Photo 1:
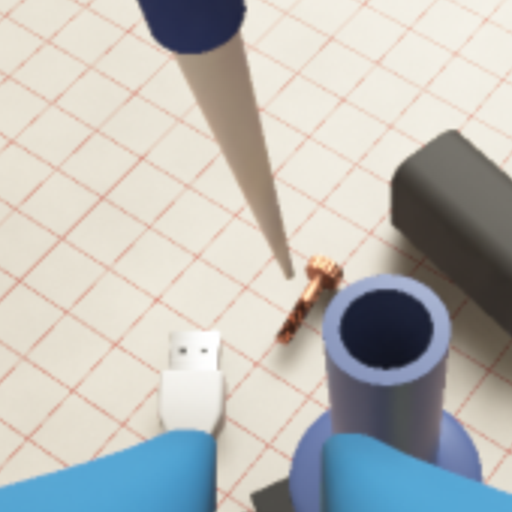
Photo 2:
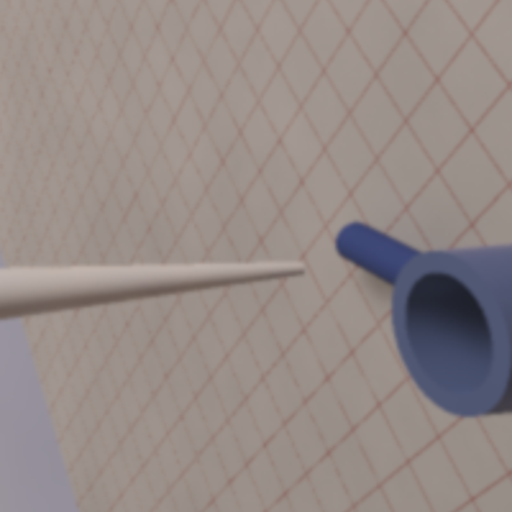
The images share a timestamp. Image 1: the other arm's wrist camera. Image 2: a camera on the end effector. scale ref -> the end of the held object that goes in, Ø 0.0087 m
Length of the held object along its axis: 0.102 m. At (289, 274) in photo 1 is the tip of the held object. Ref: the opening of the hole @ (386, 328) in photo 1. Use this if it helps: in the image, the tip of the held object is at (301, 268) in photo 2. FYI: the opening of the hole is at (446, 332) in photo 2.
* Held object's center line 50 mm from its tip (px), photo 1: (208, 48)
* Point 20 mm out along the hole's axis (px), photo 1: (386, 256)
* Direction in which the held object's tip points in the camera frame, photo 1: [0.08, 0.36, 0.93]
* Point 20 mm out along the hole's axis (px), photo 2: (296, 346)
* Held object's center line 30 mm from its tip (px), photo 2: (82, 287)
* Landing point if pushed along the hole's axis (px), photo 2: (371, 262)
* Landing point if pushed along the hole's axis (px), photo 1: (293, 310)
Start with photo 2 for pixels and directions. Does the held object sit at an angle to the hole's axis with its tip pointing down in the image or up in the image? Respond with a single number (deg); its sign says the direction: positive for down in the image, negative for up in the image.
0
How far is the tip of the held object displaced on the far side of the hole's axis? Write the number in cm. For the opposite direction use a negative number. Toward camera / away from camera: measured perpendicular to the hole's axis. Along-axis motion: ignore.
1.17
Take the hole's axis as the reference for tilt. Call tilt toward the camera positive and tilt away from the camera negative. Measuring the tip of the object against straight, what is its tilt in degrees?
+7°
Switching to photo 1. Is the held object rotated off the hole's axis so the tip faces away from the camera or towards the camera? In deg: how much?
Away, 2°
